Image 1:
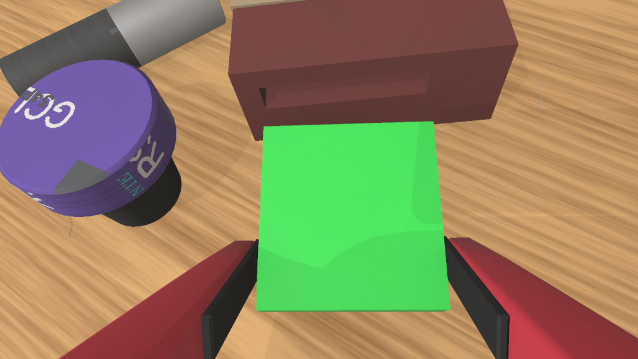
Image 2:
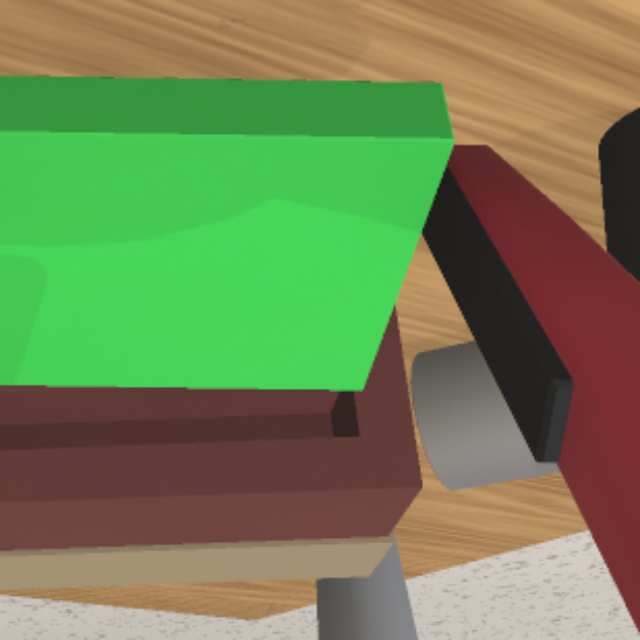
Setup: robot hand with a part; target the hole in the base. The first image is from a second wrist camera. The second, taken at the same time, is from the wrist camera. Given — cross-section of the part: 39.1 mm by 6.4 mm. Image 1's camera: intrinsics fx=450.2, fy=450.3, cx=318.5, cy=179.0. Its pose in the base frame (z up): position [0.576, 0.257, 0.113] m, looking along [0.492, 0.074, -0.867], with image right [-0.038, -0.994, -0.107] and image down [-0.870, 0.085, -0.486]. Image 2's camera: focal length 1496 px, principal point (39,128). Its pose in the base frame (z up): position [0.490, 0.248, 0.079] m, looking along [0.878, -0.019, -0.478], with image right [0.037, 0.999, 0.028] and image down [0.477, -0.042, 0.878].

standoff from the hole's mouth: 10.4 mm
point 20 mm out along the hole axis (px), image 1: (349,159)

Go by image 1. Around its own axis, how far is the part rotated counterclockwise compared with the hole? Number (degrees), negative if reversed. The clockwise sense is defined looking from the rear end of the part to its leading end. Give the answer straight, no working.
-1.9
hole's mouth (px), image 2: (169,408)
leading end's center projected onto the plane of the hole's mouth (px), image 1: (344,95)
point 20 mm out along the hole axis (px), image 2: (177,344)
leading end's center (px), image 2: (171,361)
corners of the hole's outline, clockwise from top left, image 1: (258,88), (429,70), (426,93), (265,108)
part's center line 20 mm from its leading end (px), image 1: (349,210)

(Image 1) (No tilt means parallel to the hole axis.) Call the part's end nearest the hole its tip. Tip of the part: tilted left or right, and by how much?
Right by 3.2°

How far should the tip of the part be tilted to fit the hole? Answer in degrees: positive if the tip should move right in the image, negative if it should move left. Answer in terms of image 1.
-3.2°
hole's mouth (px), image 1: (343,90)

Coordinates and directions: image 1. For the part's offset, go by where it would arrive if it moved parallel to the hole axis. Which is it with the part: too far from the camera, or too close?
Too far from the camera, 1.7 mm.

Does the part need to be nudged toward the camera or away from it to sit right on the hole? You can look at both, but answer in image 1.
Toward it
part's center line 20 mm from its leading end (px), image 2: (189,252)
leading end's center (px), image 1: (347,129)
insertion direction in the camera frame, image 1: [-0.04, -0.87, 0.49]
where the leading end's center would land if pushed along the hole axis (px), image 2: (167,393)

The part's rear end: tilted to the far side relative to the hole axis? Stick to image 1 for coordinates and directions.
yes

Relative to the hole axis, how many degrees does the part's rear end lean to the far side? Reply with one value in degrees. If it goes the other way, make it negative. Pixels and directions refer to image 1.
10.5

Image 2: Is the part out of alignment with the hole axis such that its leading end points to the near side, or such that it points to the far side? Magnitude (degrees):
near side, 10.9°

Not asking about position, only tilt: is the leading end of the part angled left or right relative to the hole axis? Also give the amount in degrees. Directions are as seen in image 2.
left, 1.3°
